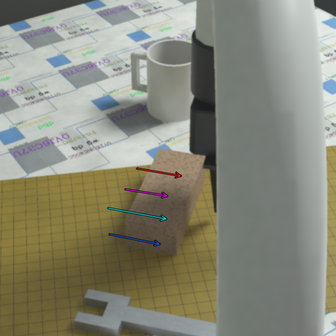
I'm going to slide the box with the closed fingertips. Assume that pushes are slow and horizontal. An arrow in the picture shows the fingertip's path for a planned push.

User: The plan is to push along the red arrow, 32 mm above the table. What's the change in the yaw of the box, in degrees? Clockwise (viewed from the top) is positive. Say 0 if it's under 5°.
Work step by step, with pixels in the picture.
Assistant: The push goes from (137, 168) to (180, 175).
In the picture, it goes mostly right.
The center of mass is at (167, 199). Projected to the push's height, it's at (167, 192).
The push's line passes above the center of mass.
Pushing right, above the center of mass, turns it clockwise.
Answer: 26
